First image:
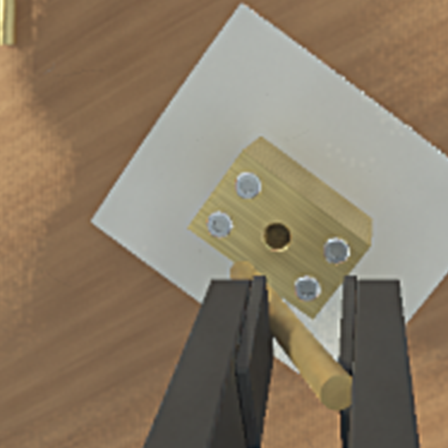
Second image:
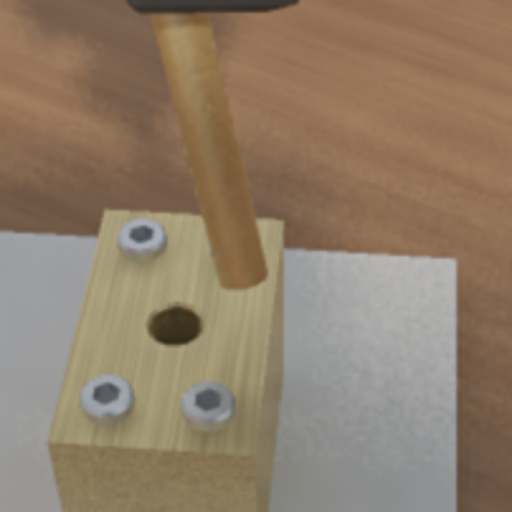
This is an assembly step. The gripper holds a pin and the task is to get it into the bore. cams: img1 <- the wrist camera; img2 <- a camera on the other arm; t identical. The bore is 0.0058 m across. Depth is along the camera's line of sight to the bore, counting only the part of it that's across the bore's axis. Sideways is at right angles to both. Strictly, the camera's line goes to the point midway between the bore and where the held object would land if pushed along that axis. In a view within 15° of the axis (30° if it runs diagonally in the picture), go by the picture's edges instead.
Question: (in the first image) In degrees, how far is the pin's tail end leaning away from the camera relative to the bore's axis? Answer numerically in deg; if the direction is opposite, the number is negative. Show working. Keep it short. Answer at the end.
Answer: Leading end at (242, 272)
50 mm back along its center line: (305, 351)
If it were straight, that would be at (191, 358)
The difference has a component of 54.5 px nearer to the camera
At about 5.96 px/mm, that's 54.5 / 5.96 = 9.1 mm
Its tail end leans asin(9.1 / 50) = 10° that way, so its leading end points further from the camera
Answer: -10
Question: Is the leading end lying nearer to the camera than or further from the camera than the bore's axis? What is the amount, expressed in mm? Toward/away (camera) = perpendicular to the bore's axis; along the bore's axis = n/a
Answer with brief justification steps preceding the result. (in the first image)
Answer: The first image: leading end at (242, 272), bore at (277, 237)
The second image: leading end at (243, 277), bore at (175, 323)
Let g be the gap along the axis, d the offset away from the first image's camera, and s the offset to the right in the first image
s ≈ -2.7 mm
In the first image it looks 10.1 mm out along the axis: 0.25 g + 0.97 d + 0.03 s = 10.1
In the second image it looks 4.2 mm out along the axis: 0.66 g - 0.07 d + 0.74 s = 4.2
Solving: g = 10.2 mm, d = 7.9 mm
Answer: further, 7.9 mm
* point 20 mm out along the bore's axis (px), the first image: (264, 260)
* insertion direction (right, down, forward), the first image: [0.02, -0.25, 0.97]
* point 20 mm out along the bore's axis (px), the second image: (163, 193)
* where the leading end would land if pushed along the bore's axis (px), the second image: (245, 340)
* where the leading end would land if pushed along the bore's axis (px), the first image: (249, 260)
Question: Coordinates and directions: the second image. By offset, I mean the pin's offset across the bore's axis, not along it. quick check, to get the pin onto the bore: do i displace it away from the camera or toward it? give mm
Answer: away from the camera, 3.1 mm
